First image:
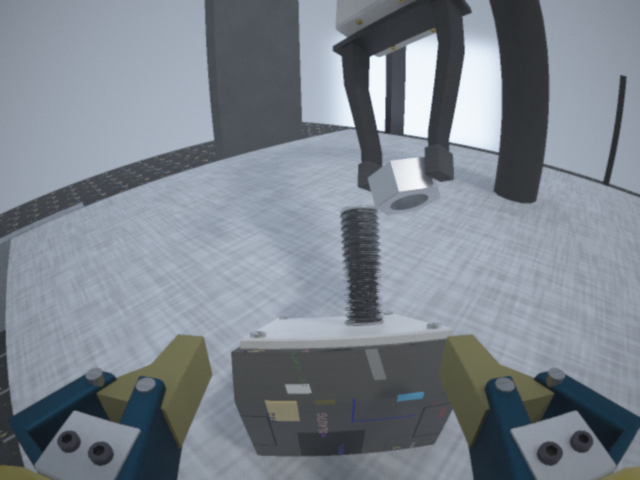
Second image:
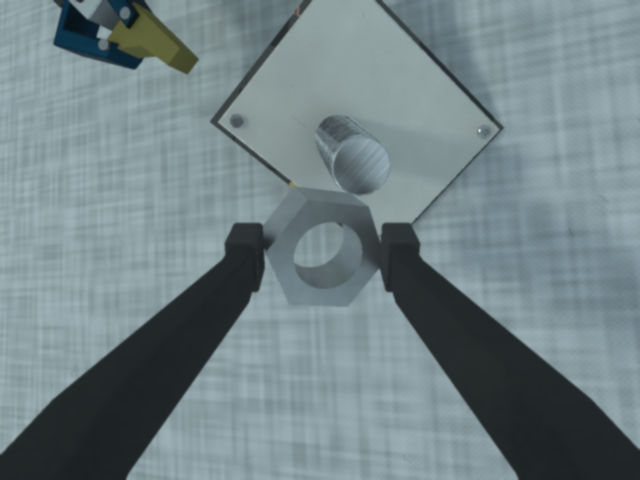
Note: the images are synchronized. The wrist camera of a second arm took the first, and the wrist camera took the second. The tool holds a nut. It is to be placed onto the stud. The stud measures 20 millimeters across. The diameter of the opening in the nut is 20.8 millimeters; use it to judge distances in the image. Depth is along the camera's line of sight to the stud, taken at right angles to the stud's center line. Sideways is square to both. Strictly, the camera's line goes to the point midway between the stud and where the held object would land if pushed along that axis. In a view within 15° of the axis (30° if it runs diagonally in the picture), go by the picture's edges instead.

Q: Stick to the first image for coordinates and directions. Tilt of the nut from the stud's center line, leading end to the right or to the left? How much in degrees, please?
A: 9° right

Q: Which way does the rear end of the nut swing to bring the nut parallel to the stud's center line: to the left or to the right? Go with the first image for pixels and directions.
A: Right

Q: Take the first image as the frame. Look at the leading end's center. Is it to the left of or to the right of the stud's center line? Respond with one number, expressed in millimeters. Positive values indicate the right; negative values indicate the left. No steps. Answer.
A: 25.8

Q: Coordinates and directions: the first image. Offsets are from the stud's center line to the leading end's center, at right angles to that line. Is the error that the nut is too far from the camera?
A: Yes

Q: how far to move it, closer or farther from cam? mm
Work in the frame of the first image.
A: closer, 8.0 mm

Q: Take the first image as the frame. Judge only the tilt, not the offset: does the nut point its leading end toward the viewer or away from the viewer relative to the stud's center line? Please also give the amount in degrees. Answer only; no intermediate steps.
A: 5° toward

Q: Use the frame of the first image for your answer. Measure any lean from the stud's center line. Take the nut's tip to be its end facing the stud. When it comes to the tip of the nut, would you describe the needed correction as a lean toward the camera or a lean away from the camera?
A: Away
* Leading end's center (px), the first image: (409, 202)
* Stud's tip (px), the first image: (359, 209)
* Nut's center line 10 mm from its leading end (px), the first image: (404, 185)
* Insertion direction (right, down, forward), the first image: [0.04, 0.99, -0.16]
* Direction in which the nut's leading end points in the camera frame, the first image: [0.18, 0.95, -0.27]
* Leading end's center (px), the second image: (313, 237)
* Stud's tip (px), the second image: (361, 167)
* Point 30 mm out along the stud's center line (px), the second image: (383, 193)
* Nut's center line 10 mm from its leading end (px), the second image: (321, 248)
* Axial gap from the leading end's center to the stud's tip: 4.0 mm
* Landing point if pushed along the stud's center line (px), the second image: (312, 233)
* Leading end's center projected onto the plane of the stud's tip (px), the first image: (410, 209)
